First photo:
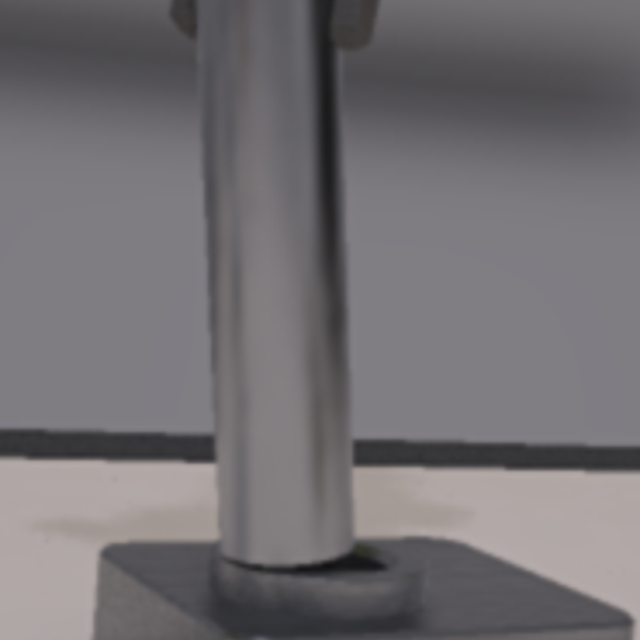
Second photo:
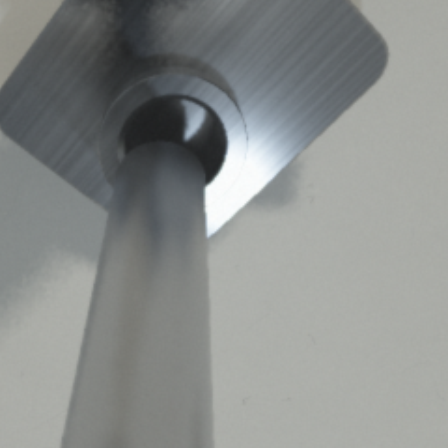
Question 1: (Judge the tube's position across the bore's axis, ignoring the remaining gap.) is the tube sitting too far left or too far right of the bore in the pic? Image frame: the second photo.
too far left

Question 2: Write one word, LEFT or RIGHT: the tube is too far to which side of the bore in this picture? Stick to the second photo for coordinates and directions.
LEFT

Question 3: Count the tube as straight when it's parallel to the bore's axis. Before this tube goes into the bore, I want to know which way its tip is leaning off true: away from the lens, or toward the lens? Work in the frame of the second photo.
Toward the lens

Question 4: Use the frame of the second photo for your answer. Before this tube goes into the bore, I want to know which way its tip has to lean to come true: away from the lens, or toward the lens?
Away from the lens

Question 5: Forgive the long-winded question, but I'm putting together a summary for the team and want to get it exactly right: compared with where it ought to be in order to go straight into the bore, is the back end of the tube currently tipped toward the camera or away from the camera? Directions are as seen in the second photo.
Away

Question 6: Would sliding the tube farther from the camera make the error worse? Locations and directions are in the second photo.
Yes

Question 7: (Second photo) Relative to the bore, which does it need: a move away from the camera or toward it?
toward

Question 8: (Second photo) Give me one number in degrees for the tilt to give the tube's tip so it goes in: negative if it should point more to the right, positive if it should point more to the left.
+5°

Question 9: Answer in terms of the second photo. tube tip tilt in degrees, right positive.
5

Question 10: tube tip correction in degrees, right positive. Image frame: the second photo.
-5
